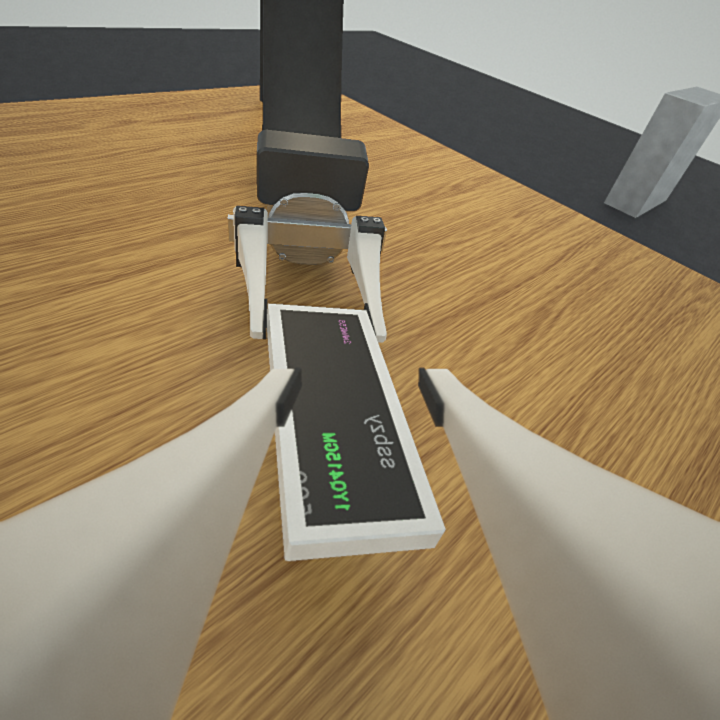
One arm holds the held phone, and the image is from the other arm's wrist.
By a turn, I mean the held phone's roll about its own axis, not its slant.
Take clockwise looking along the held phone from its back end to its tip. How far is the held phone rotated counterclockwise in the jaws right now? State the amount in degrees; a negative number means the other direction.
4
